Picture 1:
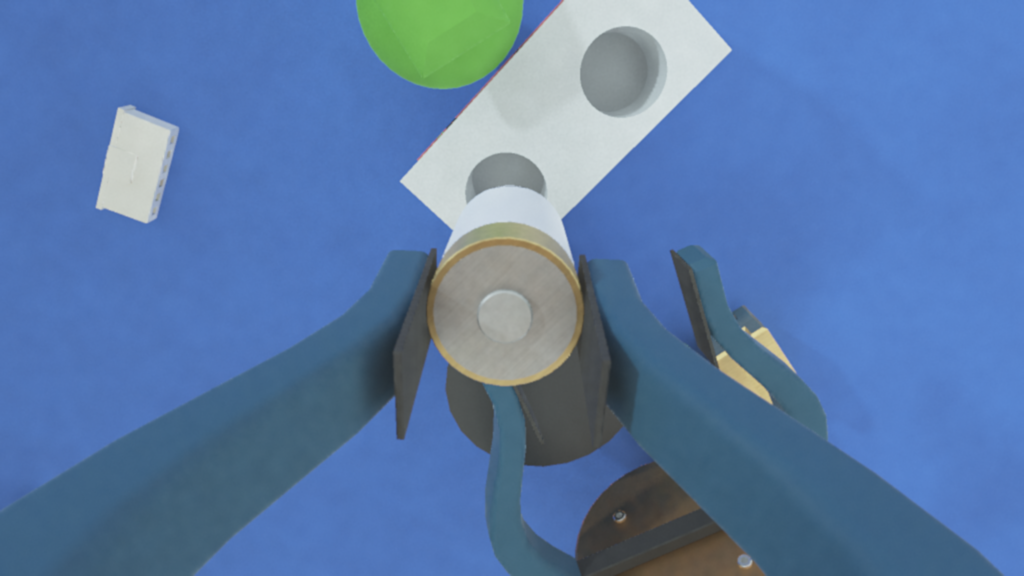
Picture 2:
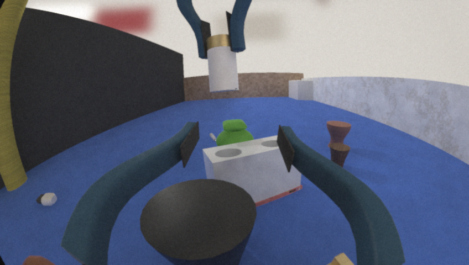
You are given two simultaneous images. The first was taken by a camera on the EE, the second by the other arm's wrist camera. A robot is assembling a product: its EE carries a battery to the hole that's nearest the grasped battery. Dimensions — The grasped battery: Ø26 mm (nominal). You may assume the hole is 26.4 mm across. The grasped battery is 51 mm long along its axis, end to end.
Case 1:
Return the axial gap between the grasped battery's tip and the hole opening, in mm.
58.2 mm
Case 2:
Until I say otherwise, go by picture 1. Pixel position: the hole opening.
(506, 194)
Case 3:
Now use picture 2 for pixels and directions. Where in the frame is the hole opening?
(228, 152)
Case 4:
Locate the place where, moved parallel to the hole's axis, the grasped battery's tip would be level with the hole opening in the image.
(229, 152)
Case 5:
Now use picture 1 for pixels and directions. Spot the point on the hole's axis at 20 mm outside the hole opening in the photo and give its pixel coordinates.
(504, 206)
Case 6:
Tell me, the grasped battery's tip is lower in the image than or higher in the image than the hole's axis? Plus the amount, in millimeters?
Lower, 0.6 mm
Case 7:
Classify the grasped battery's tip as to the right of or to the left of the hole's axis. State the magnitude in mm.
Right, 1.9 mm
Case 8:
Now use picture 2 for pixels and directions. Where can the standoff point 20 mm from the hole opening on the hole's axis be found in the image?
(226, 132)
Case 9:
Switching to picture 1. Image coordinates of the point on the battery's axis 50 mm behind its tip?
(505, 315)
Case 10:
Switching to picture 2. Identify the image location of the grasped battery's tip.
(224, 91)
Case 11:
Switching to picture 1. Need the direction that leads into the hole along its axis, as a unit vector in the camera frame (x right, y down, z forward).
[0.01, -0.31, 0.95]
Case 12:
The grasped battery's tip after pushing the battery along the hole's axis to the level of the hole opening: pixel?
(512, 195)
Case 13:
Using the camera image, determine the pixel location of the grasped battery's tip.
(509, 240)
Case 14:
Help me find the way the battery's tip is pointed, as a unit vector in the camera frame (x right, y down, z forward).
[0.01, -0.31, 0.95]
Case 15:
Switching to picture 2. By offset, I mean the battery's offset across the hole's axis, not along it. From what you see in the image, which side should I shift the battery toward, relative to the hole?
The left
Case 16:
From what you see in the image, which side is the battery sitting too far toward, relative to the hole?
The right
